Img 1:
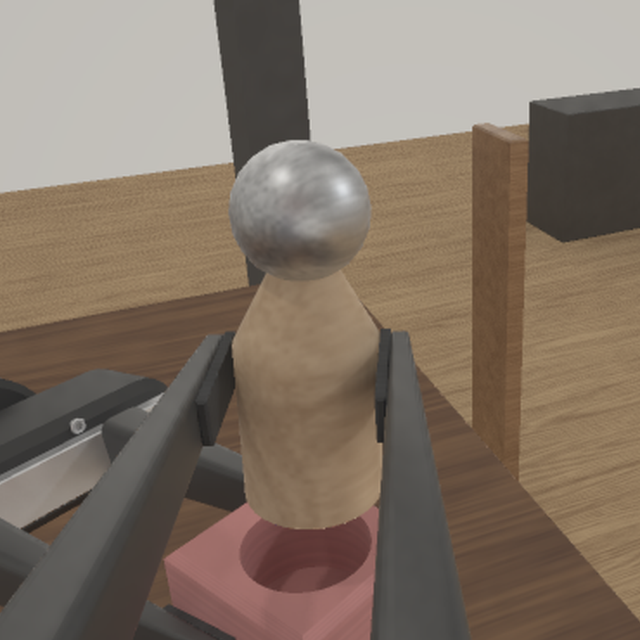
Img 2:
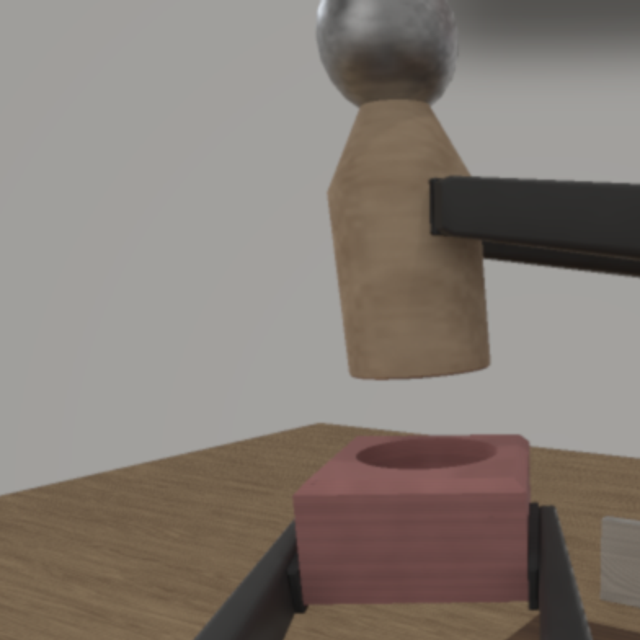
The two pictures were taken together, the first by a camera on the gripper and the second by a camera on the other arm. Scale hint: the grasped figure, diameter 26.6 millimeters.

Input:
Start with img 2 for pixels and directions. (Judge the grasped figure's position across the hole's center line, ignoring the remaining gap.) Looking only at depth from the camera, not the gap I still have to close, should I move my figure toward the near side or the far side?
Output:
Toward the near side.
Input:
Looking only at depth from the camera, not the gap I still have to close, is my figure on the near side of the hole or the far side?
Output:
It's on the far side.
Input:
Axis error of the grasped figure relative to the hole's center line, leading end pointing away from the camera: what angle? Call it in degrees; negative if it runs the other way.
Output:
0
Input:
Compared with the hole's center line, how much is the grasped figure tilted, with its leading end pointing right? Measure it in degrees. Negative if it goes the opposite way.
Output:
+3
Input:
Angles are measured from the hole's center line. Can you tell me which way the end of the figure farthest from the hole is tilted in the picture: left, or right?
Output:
Left
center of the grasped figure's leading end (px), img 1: (314, 487)
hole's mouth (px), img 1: (306, 544)
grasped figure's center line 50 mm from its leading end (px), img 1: (302, 244)
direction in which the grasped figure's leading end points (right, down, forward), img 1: [0.00, 0.92, 0.38]
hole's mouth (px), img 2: (427, 452)
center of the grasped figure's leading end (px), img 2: (421, 370)
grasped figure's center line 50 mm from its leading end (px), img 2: (392, 79)
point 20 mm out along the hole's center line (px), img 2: (422, 346)
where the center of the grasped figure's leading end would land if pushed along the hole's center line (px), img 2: (425, 448)
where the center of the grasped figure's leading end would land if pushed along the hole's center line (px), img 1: (320, 548)
